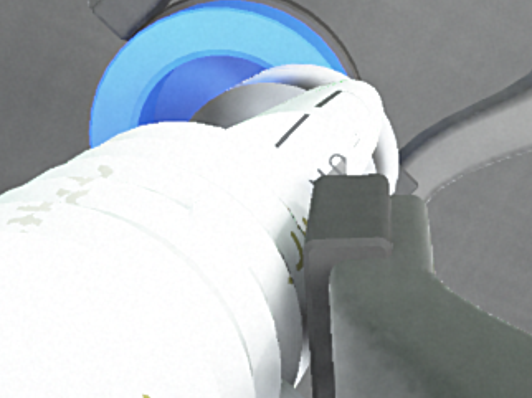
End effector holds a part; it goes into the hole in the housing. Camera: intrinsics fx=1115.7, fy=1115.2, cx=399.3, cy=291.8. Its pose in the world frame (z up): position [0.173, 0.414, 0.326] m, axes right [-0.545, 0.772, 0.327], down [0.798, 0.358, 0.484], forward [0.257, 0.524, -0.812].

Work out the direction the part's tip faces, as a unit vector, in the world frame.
[-0.10, 0.48, -0.87]

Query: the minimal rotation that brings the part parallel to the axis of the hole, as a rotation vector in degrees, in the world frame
[-7, -5, -2]

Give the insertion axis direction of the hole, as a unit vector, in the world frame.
[0.00, 0.37, -0.93]

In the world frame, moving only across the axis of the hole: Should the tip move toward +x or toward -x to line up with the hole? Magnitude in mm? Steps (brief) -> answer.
Move to the right ≈ -13.5 mm, along [-0.54, 0.78, 0.31]
Move toward the bottom of the picture ≈ 1.2 mm, along [0.84, 0.51, 0.20]
x: -13.5 × -0.54 + 1.2 × 0.84 = 8.3 mm
=> 8.3 mm +x

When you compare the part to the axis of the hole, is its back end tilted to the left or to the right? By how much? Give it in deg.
9° left

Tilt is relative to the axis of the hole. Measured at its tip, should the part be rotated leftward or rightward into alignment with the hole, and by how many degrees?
Leftward, 9°

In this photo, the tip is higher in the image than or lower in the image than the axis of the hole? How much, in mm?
1.2 mm higher

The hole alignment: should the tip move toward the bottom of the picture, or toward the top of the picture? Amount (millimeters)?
1.2 mm down

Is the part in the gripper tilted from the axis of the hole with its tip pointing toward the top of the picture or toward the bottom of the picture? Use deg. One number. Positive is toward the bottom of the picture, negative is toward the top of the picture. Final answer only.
-1
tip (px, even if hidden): [305, 158]
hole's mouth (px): [223, 144]
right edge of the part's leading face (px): [394, 161]
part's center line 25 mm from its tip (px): [257, 205]
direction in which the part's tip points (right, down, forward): [0.14, -0.33, 0.93]
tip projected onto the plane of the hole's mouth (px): [312, 136]
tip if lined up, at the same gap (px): [206, 167]
